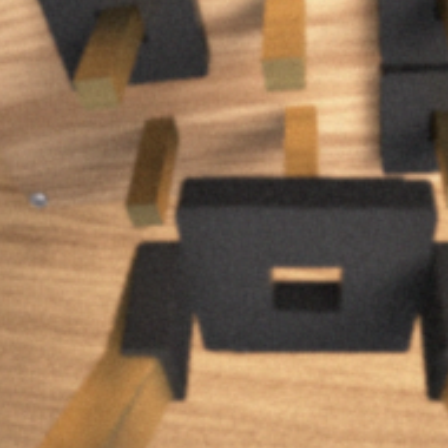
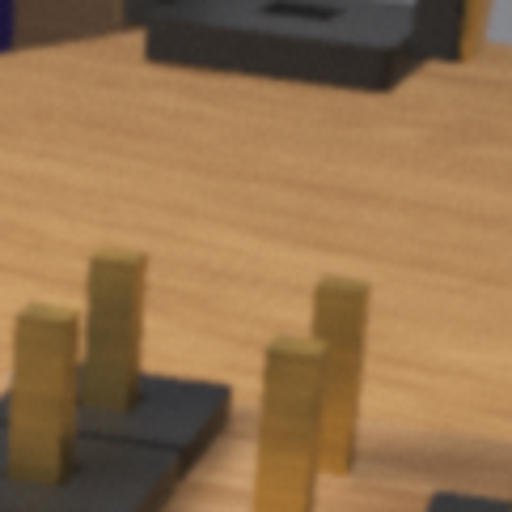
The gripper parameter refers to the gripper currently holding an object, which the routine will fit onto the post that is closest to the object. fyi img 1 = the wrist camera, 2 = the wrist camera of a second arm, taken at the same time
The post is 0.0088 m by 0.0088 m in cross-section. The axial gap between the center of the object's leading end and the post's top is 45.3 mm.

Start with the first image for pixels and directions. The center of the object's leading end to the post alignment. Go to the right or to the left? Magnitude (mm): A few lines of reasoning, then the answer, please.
Leading end at (306, 258), post at (283, 75)
Gap along the axis ≈ 45.3 mm
Pushed straight on, it lands at (306, 92)
Its miss has a component of 23.2 px to the right
Scale that way ≈ 4.67 px/mm
Offset = 23.2 / 4.67 = 5.0 mm
Answer: Left, 5.0 mm
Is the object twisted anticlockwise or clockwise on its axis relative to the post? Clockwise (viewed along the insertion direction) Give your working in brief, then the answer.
Across its leading end, its midline runs from (194, 257) to (419, 259)
Matched to the post, that would run from (196, 263) to (420, 253)
So it's rolled about 5° clockwise
Answer: Clockwise
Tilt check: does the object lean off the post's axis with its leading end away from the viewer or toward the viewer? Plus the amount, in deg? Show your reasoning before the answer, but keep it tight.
If it were straight, the object would be seen about 53° from end-on
It's seen about 50° from end-on
Its back end leans 53 - 50 = 3° toward the viewer, so its leading end points away from the viewer
Answer: Away, 3°
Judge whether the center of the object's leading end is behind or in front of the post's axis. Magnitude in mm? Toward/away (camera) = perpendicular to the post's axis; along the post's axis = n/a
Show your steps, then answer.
The first image: leading end at (306, 258), post at (283, 75)
The second image: leading end at (298, 55), post at (297, 344)
Let g be the gap along the axis, d the offset away from the first image's camera, and s the offset to the right in the first image
s ≈ 5.0 mm
In the first image it looks 30.9 mm out along the axis: 0.6 g + 0.8 d - 0.02 s = 30.9
In the second image it looks 45.1 mm out along the axis: 0.96 g + 0.27 d + 0.08 s = 45.1
Solving: g = 45.2 mm, d = 4.9 mm
Answer: Behind, 4.9 mm
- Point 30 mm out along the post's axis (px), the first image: (279, 175)
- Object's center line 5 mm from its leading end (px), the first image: (306, 281)
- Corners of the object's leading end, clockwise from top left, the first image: (178, 175), (435, 176), (406, 323), (207, 322)
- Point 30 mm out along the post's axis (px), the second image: (312, 161)
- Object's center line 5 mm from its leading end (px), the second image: (301, 24)
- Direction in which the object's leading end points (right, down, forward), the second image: [-0.07, 0.93, 0.35]
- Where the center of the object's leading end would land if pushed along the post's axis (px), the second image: (276, 333)
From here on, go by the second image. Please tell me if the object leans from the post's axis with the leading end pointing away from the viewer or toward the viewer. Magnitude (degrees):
Away, 3°
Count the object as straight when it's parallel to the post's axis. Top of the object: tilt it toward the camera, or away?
Away
